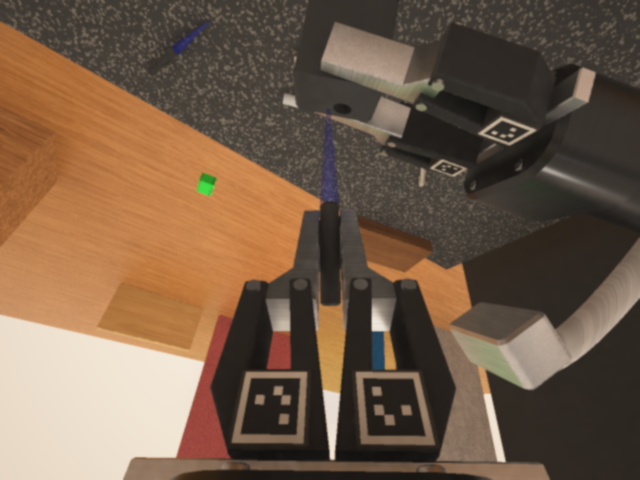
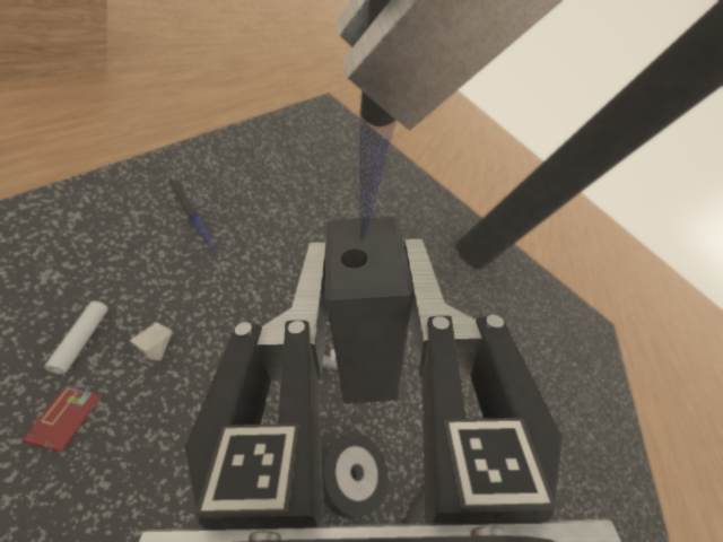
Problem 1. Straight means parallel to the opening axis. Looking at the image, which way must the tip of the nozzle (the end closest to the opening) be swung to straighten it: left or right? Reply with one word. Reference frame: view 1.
right
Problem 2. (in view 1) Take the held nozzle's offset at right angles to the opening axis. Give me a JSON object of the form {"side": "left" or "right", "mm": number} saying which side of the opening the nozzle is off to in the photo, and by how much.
{"side": "left", "mm": 6.5}
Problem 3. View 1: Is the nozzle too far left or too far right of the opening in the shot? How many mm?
Left, 6.5 mm
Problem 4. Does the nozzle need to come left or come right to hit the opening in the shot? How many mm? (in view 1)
Right, 6.5 mm
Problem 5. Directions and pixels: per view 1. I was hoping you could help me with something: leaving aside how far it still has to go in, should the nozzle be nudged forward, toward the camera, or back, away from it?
back
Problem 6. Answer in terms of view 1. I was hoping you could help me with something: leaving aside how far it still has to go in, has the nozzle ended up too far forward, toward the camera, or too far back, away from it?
forward
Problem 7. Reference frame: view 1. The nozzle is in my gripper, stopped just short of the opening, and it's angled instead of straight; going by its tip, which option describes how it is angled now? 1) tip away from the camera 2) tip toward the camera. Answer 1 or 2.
1
